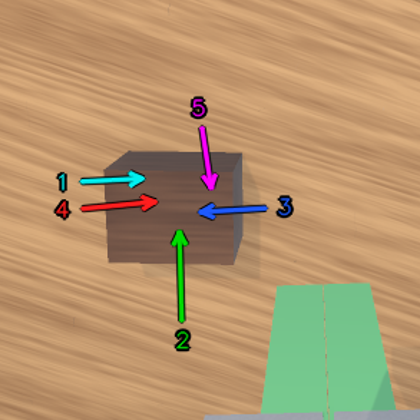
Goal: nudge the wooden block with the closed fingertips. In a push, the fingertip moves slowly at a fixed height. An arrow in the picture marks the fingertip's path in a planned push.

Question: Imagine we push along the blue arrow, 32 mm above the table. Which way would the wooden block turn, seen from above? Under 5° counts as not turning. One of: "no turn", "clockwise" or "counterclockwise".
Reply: no turn

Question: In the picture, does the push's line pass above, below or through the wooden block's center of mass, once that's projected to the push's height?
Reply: Through it

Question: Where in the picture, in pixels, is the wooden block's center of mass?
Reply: (178, 205)

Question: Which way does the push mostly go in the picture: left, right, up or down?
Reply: left

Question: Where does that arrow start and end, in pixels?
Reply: From (265, 208) to (201, 212)
